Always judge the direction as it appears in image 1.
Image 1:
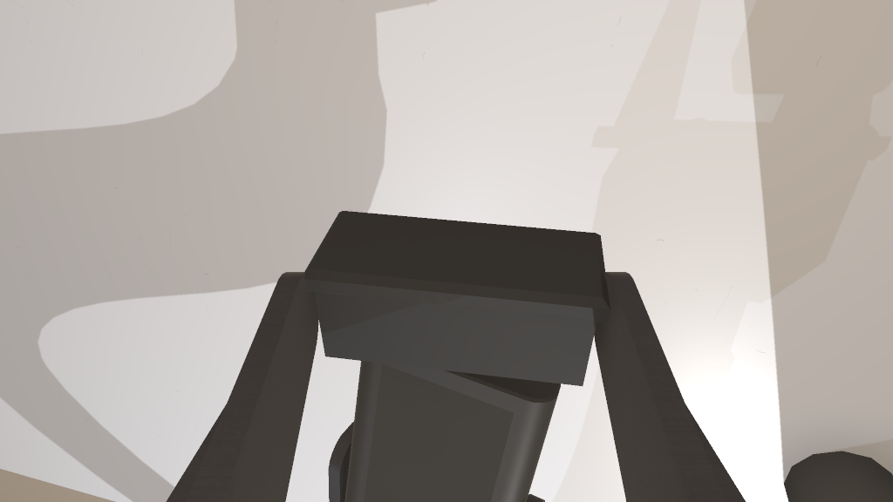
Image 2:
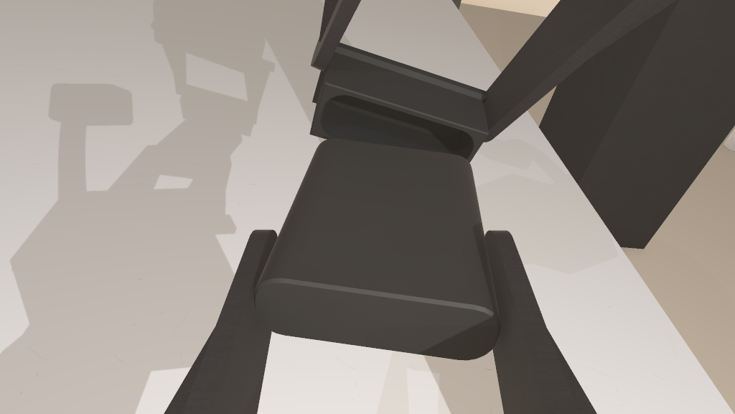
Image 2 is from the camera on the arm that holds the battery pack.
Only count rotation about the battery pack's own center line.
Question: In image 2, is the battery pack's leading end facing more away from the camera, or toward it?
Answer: Away
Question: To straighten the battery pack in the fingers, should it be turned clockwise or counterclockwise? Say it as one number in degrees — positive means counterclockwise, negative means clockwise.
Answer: -6
